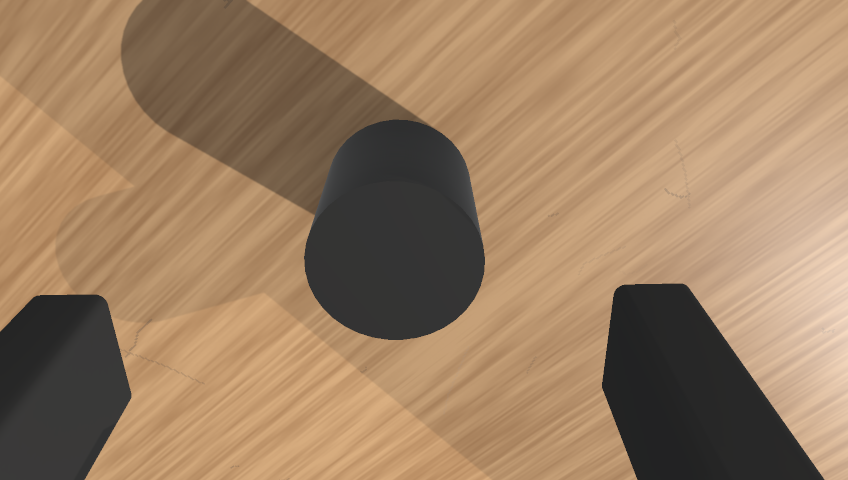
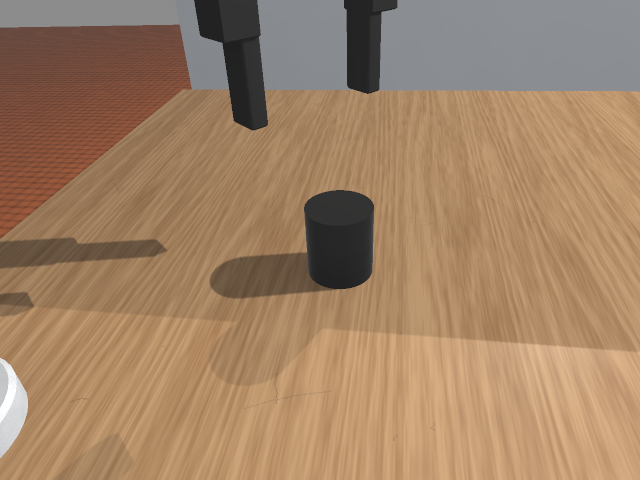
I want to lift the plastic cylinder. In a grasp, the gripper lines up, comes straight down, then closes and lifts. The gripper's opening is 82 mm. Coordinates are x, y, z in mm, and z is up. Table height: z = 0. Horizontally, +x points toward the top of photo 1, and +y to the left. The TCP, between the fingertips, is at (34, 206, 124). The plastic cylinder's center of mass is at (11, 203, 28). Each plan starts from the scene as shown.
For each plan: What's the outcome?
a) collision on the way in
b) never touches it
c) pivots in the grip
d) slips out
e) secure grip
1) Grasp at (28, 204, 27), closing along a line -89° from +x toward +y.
e
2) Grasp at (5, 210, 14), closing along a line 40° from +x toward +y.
e
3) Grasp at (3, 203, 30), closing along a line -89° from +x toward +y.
e
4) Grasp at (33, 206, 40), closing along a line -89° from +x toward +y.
d
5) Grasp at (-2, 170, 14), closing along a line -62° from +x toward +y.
a
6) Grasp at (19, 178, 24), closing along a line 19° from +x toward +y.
d
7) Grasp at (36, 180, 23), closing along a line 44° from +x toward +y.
d
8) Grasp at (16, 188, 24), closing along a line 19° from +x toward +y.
e
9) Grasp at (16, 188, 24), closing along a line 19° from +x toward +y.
e
